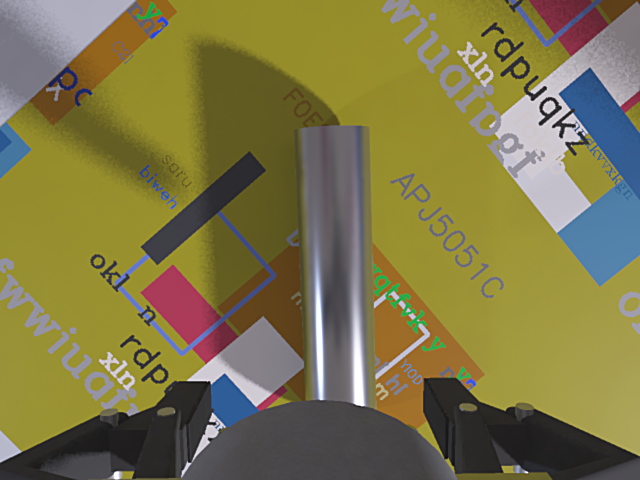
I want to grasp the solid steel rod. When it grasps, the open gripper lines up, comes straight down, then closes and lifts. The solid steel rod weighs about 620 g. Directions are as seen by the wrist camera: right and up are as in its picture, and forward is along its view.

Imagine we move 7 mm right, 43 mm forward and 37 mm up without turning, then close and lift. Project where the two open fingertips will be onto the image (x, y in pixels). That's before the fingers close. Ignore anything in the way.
[251, 273] and [418, 271]

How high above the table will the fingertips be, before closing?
9 mm

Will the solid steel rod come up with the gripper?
Yes

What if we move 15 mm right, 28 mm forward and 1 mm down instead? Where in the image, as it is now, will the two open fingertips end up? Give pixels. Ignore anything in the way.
[267, 376] and [447, 373]

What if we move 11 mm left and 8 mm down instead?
[178, 422] and [390, 419]

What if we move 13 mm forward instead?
[220, 386] and [416, 383]

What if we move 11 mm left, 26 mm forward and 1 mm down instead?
[195, 379] and [378, 377]

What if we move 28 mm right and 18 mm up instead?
[298, 342] and [510, 339]
